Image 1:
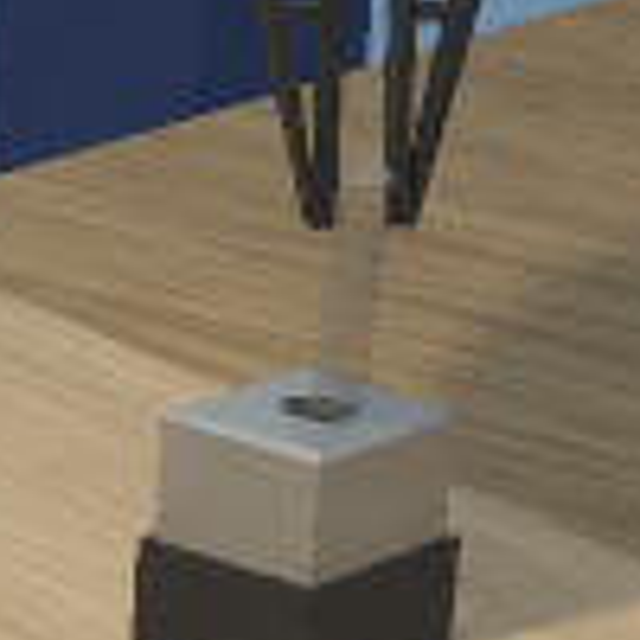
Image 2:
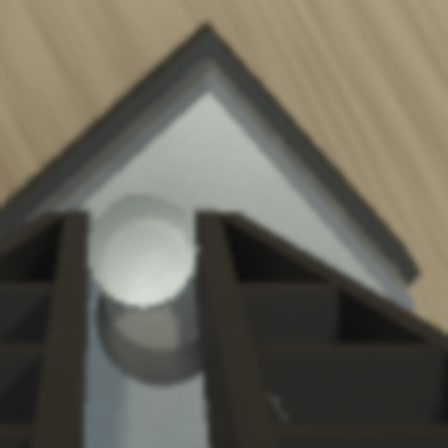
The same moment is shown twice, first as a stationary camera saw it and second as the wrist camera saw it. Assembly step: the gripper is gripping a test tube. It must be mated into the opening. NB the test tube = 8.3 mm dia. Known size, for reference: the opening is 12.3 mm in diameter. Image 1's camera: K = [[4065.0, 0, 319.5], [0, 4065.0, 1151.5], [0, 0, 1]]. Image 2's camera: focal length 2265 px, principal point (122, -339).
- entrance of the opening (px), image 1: (318, 408)
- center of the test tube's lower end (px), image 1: (334, 404)
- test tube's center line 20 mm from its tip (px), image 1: (351, 280)
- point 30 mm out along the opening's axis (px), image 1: (333, 207)
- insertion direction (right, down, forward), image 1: [-0.08, 0.89, 0.46]
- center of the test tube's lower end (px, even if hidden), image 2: (148, 265)
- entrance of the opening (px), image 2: (161, 318)
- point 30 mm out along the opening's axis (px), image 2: (157, 392)
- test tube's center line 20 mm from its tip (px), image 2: (144, 257)
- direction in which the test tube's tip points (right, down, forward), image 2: [0.02, 0.29, 0.96]
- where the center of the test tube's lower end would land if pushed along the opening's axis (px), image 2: (148, 261)
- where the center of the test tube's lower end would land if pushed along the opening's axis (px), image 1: (333, 419)
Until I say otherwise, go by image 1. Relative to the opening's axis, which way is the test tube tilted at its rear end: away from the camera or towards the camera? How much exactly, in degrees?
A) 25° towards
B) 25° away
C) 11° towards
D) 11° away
C
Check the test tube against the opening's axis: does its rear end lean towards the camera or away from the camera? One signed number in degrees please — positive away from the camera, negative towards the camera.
-11
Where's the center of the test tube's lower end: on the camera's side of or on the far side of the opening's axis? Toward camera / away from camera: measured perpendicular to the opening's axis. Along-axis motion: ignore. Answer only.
camera's side
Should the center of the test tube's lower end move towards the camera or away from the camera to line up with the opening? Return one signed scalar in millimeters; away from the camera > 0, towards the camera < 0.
5
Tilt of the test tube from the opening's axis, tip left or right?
left
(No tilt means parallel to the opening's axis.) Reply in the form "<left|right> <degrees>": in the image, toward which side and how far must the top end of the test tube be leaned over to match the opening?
left 3
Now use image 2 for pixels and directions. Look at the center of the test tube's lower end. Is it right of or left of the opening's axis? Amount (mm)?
1 mm left
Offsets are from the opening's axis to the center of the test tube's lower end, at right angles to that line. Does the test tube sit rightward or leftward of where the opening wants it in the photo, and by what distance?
Leftward, 1 mm
